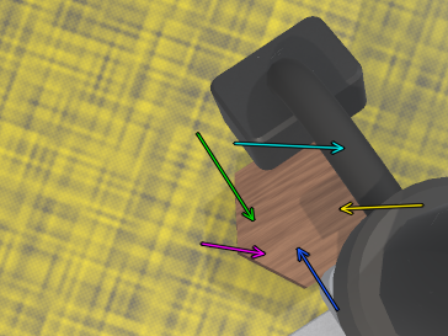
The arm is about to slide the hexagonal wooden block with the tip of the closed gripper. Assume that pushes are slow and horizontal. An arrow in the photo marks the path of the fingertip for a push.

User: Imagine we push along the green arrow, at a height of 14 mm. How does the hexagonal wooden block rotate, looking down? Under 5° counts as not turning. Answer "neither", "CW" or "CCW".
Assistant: CCW
